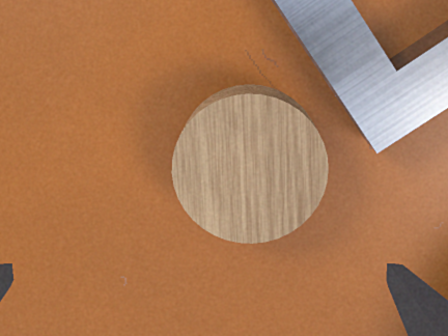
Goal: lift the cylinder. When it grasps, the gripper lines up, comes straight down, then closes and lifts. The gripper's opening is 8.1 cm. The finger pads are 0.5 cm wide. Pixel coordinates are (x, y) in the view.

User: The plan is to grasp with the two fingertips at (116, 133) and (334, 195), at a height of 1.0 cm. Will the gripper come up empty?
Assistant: No
